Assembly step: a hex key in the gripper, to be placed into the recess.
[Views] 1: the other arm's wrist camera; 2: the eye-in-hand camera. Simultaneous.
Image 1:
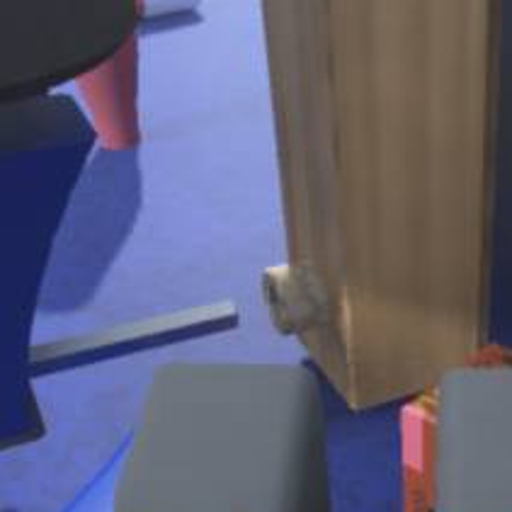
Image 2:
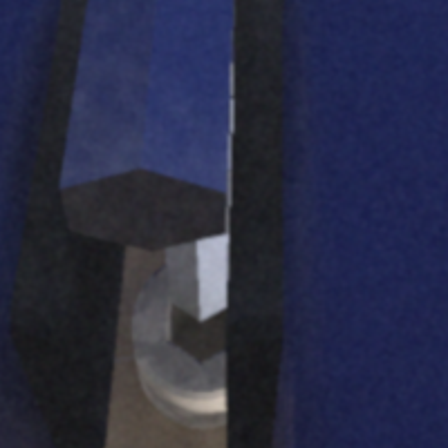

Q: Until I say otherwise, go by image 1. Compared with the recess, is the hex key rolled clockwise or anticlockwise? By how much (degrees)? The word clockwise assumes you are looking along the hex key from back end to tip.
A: 0°

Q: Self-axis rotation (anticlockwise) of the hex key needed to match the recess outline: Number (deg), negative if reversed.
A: 0

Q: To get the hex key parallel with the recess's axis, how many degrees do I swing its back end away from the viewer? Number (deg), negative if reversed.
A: 0

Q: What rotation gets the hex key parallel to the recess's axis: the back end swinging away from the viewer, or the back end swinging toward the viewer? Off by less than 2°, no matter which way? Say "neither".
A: neither

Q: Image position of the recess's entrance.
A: (273, 303)

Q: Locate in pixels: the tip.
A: (234, 313)

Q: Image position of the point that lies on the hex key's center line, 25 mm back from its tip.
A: (67, 354)

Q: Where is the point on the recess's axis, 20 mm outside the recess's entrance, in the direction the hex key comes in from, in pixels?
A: (146, 334)

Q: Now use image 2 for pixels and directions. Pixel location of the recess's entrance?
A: (203, 320)

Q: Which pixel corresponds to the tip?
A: (202, 285)

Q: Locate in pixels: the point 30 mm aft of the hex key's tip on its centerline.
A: (193, 53)

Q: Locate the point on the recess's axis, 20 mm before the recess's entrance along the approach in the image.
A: (198, 199)

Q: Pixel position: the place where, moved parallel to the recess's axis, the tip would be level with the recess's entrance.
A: (203, 318)

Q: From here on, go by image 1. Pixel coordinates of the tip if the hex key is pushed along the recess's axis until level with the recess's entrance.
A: (273, 303)
